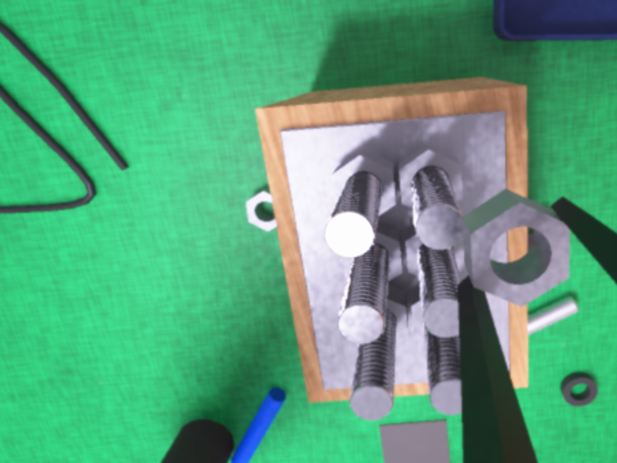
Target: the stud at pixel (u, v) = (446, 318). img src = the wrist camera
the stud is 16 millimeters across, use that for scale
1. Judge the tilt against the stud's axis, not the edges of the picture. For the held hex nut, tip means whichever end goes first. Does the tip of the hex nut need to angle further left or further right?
Further right
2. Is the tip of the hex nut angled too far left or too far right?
Too far left
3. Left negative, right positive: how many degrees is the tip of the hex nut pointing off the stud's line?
-2°
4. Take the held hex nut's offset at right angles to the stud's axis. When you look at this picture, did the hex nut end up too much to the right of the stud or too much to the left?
right
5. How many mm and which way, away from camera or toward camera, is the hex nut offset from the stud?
25.3 mm toward the camera.
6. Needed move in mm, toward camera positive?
-25.3 mm
